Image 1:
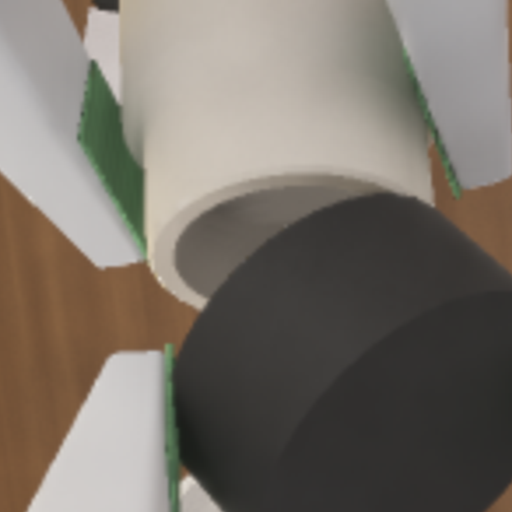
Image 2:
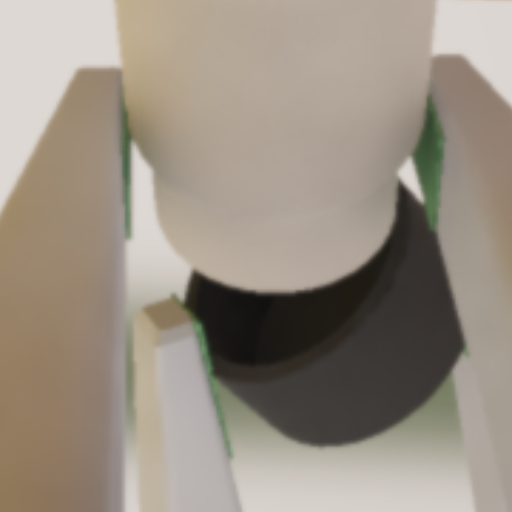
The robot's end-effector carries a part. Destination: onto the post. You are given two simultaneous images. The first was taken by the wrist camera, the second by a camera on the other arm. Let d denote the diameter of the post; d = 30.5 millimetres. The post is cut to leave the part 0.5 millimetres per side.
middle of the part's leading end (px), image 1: (316, 346)
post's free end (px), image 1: (291, 253)
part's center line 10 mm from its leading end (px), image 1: (374, 404)
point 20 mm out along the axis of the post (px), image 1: (303, 423)
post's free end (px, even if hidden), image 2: (274, 200)
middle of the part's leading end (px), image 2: (290, 262)
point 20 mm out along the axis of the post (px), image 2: (274, 297)
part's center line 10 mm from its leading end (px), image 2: (331, 302)
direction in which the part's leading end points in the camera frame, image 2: [-0.62, -0.59, -0.53]
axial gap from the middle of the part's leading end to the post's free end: 11.9 mm
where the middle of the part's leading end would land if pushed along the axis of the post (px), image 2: (291, 202)
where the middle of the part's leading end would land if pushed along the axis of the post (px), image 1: (309, 246)

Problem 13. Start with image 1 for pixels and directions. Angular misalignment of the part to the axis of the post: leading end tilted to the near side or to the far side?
far side

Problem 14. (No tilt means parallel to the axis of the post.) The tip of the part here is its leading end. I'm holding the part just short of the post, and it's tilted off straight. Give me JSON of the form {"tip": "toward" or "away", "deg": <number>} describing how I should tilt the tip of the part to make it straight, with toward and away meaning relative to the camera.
{"tip": "toward", "deg": 15}

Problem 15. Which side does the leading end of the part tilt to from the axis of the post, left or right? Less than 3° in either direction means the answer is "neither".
left

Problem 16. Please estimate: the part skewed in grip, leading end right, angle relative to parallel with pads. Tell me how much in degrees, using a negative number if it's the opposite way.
-31

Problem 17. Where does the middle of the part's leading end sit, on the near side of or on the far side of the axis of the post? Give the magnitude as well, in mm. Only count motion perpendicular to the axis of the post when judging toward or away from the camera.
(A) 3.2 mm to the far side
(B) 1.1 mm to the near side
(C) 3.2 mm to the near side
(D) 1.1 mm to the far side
B

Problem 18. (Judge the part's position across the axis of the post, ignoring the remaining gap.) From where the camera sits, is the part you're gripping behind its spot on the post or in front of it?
In front
